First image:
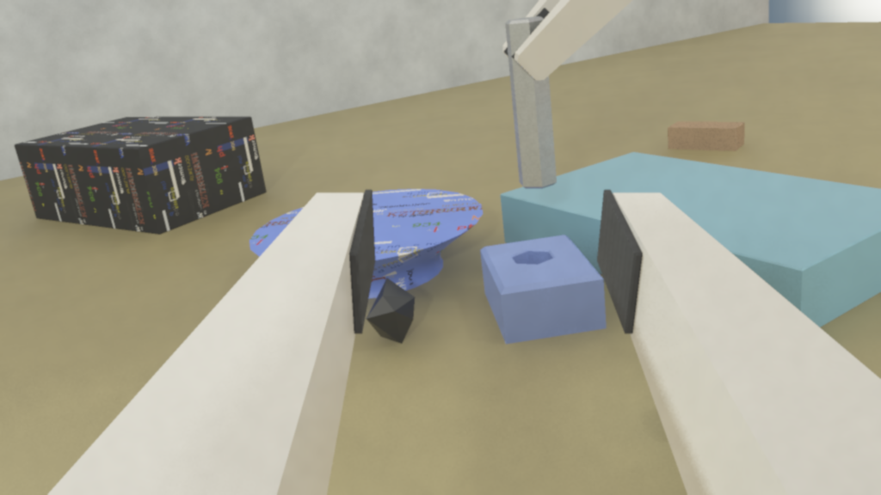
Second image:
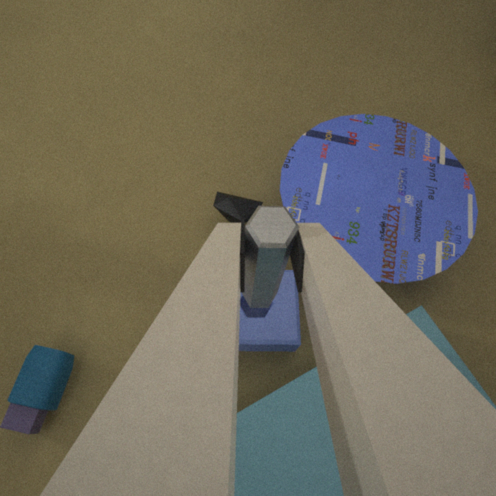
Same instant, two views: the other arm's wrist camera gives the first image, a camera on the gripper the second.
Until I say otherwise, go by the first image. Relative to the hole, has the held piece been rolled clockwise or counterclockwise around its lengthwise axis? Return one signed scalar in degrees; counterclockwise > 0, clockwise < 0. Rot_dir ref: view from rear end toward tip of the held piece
0
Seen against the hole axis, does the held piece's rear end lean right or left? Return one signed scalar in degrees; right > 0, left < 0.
0
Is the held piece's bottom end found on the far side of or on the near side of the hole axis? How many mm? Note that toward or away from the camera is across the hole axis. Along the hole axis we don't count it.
far side, 0.7 mm
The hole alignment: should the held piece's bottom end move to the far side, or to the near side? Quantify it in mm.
near side, 0.7 mm
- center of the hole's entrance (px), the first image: (532, 256)
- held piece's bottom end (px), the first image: (538, 184)
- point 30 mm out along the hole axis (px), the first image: (526, 182)
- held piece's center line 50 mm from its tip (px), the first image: (527, 50)
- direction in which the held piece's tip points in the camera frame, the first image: [0.12, 0.94, 0.33]
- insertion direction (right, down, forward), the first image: [0.12, 0.94, 0.33]
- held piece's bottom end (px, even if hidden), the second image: (259, 293)
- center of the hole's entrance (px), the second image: (255, 302)
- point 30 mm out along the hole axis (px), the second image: (259, 282)
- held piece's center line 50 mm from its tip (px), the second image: (269, 242)
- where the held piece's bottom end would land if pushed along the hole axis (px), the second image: (255, 311)
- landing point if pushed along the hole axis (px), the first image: (543, 254)
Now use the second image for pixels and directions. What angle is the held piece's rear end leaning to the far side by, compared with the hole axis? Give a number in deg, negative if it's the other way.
0
